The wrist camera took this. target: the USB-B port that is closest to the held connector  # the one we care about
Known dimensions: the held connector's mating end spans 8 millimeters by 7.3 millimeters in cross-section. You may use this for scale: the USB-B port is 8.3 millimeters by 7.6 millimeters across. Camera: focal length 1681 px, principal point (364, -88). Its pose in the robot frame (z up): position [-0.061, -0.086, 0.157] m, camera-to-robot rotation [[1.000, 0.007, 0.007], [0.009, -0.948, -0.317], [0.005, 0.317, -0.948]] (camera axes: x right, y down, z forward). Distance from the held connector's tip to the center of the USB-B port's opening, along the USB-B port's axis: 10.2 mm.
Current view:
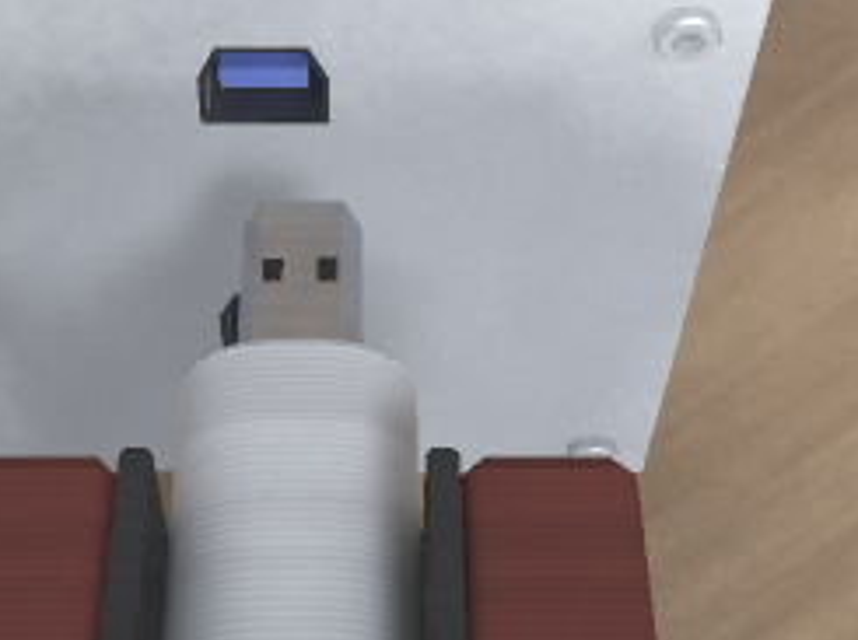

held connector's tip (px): (303, 231)
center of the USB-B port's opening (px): (263, 86)
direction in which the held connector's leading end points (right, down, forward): [0.00, -0.68, 0.74]
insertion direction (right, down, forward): [0.00, -0.71, 0.70]
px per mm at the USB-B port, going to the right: 14.0
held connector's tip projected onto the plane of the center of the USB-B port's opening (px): (307, 113)

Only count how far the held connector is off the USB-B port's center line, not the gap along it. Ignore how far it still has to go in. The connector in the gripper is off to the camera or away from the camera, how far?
Away from the camera, 3 mm.

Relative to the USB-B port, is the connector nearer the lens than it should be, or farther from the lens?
Farther

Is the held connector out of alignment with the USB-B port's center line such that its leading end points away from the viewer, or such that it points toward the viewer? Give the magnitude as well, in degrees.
away, 3°

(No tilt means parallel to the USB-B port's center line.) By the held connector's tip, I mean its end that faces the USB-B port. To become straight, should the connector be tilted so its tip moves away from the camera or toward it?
It should be tilted so its tip moves toward the camera.

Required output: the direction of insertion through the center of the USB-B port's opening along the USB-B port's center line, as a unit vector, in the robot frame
[0.00, 0.45, -0.89]

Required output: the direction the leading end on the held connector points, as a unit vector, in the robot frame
[0.00, 0.41, -0.91]

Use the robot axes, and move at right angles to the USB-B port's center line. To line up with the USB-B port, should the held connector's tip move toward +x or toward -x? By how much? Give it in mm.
-x, 3 mm

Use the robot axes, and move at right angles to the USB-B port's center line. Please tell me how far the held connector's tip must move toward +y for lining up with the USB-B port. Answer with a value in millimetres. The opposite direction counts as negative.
3
